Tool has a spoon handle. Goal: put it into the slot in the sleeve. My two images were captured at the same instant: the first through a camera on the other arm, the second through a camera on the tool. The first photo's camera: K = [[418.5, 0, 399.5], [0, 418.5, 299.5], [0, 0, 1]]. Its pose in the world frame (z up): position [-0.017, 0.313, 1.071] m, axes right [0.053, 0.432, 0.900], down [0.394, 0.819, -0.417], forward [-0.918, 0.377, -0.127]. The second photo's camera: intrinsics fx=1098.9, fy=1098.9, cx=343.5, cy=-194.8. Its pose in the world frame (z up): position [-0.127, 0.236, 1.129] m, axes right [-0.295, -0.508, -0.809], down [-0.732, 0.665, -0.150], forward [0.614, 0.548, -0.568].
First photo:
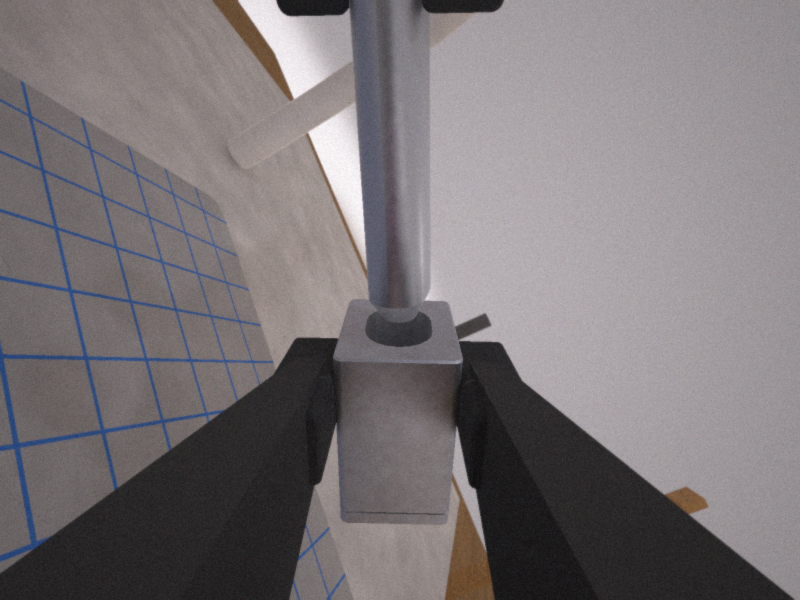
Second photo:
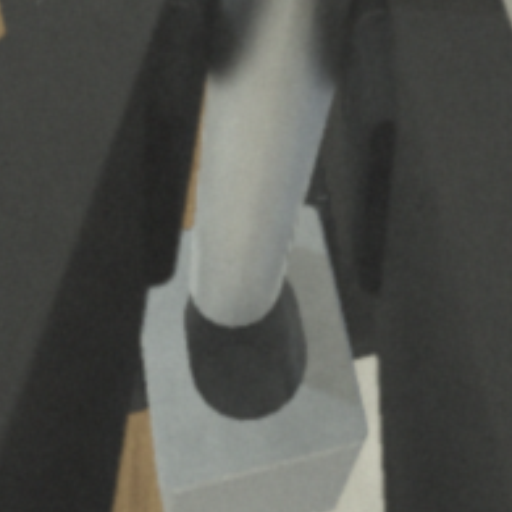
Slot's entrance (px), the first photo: (398, 325)
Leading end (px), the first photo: (401, 312)
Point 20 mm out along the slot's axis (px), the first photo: (401, 226)
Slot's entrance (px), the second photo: (245, 335)
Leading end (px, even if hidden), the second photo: (234, 271)
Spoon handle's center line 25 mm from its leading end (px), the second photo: (251, 177)
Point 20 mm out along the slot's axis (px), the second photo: (249, 275)
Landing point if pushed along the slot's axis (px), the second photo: (233, 287)
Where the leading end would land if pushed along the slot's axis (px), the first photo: (400, 338)
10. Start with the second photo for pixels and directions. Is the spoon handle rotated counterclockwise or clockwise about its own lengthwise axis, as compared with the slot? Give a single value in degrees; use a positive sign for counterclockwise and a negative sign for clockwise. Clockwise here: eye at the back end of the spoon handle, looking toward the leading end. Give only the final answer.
-14
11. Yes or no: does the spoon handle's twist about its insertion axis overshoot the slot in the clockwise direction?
Yes
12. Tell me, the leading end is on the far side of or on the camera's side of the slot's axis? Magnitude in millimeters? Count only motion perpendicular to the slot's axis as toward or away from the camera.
5 mm to the far side
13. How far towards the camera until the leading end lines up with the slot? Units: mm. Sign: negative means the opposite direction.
5
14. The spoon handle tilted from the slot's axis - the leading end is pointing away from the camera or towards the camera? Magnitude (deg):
1° towards
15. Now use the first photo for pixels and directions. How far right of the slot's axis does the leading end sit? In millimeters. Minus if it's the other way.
0
